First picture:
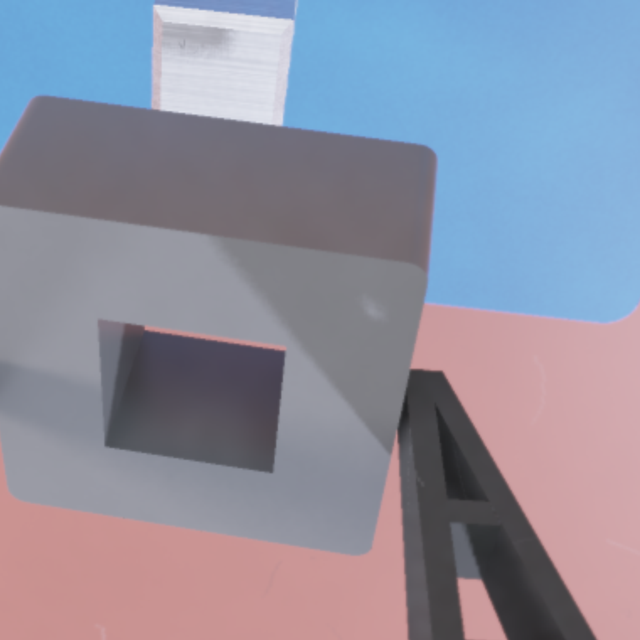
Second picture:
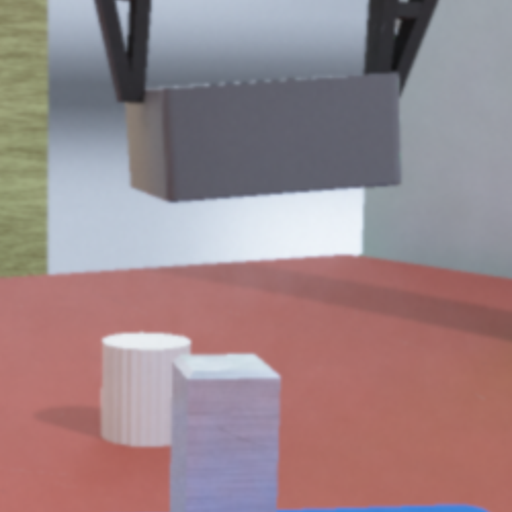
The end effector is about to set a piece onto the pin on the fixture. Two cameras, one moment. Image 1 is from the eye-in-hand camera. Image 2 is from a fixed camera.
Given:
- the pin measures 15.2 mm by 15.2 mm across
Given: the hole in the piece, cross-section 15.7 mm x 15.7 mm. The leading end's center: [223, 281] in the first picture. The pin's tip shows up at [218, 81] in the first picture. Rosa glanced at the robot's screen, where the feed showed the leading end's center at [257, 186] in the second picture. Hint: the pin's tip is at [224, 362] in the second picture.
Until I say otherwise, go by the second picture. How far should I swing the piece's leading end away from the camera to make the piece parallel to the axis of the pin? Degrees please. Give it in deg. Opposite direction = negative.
-1
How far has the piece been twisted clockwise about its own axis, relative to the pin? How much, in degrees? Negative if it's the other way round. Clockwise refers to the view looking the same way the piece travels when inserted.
-1
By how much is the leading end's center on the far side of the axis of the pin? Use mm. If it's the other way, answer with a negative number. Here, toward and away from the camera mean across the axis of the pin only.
-3
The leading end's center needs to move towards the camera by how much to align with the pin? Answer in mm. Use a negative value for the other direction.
-3
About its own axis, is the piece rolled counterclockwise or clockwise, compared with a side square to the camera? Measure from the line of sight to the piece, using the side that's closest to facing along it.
counterclockwise
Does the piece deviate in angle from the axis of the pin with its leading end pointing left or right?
right
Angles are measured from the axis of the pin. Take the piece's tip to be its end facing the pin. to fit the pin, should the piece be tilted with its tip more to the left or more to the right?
left
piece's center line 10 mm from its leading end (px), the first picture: [203, 350]
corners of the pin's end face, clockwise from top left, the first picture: [162, 21], [281, 34], [270, 137], [160, 124]
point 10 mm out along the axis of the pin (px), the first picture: [208, 130]
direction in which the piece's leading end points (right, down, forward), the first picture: [0.17, -0.71, 0.69]
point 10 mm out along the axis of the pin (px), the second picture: [226, 302]
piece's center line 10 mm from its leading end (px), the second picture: [254, 123]
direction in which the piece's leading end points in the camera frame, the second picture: [0.06, 0.98, 0.18]
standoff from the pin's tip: 30 mm
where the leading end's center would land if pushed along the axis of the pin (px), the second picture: [252, 366]
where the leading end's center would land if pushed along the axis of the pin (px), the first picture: [249, 116]
